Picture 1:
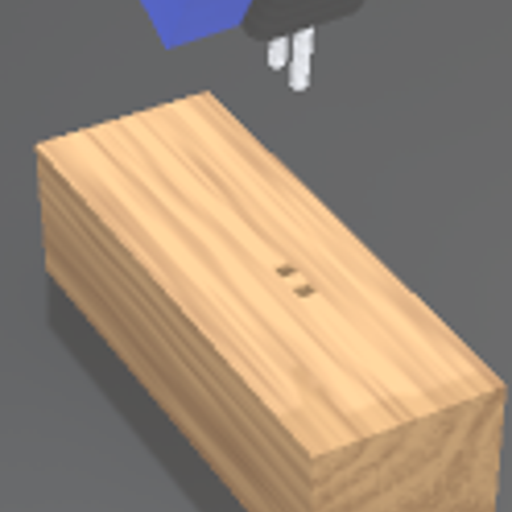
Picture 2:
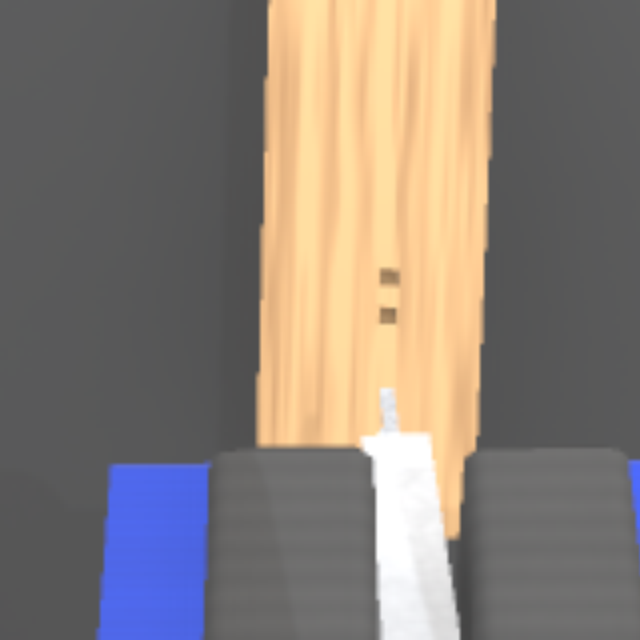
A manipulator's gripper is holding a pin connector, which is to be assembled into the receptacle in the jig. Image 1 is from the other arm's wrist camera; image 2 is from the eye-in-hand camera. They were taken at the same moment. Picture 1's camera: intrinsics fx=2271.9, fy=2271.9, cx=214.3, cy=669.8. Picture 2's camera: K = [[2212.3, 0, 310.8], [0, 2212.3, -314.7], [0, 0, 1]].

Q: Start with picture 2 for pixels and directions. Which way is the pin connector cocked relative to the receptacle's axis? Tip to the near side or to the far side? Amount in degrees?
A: 5 degrees to the near side

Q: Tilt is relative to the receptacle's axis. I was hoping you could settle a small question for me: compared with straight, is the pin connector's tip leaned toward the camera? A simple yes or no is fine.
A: Yes

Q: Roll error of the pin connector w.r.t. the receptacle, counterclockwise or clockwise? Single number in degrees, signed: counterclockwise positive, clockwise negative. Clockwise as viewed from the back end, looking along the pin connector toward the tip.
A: 2

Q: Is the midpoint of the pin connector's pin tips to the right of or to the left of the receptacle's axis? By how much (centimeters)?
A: 0.06 cm left

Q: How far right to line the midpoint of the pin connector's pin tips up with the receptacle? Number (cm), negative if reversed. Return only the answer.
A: 0.06
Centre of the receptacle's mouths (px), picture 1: (295, 279)
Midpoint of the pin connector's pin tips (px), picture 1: (287, 74)
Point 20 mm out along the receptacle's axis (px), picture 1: (297, 5)
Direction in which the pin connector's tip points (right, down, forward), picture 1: [-0.06, 0.66, 0.75]
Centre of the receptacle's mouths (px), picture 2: (388, 298)
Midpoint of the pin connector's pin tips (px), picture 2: (386, 413)
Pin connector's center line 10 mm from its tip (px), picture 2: (399, 520)
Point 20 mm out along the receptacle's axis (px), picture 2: (400, 455)
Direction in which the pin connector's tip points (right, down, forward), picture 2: [-0.04, -0.23, 0.97]
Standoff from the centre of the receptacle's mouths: 1.55 cm
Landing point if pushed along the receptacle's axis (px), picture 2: (379, 297)
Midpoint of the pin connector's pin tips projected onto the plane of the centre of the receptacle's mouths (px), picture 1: (286, 281)
